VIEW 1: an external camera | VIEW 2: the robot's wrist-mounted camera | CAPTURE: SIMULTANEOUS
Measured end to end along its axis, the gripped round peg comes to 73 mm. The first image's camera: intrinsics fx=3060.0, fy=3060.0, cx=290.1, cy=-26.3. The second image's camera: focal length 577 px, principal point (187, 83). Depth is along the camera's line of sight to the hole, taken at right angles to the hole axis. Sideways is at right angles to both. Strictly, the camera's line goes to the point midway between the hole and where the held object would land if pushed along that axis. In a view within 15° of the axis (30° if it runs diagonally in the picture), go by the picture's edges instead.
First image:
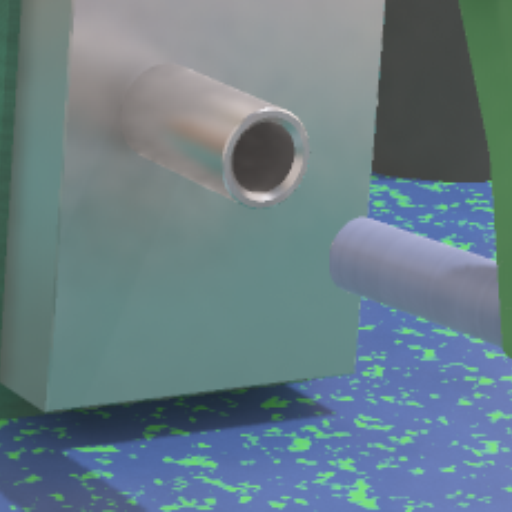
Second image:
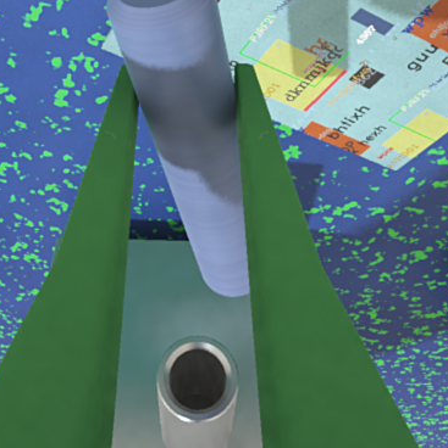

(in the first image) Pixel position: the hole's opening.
(267, 159)
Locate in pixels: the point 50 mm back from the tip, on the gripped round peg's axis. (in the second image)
(191, 108)
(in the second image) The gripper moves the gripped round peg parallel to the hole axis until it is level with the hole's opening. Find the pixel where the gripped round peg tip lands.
(226, 349)
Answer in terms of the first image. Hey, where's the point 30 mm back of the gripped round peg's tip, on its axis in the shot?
(463, 291)
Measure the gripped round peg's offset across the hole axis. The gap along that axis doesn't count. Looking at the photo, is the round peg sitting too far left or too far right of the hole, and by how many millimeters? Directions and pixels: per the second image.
Too far right, 7 mm
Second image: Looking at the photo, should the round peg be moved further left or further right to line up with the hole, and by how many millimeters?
Further left, 7 mm
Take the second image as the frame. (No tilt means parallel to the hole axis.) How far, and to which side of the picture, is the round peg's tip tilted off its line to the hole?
11° to the right
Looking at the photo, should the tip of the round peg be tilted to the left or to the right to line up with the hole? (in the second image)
To the left.
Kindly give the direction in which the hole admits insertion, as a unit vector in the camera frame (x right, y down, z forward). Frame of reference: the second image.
[0.00, 0.72, 0.69]
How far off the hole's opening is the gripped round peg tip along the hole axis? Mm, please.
43 mm
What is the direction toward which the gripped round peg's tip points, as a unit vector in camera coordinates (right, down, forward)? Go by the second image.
[0.20, 0.71, 0.67]
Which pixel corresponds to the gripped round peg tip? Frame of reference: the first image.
(348, 251)
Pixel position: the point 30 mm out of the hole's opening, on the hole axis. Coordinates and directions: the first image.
(348, 196)
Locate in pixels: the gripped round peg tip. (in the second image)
(235, 268)
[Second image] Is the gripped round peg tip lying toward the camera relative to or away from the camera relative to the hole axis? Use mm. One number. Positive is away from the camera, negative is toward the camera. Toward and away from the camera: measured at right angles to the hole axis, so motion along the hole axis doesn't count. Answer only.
+8
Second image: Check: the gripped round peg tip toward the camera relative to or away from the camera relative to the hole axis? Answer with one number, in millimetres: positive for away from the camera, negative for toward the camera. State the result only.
+8
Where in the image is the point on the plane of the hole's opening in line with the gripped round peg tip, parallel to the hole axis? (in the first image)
(232, 195)
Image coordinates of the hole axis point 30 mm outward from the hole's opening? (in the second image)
(199, 325)
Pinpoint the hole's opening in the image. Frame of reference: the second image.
(197, 376)
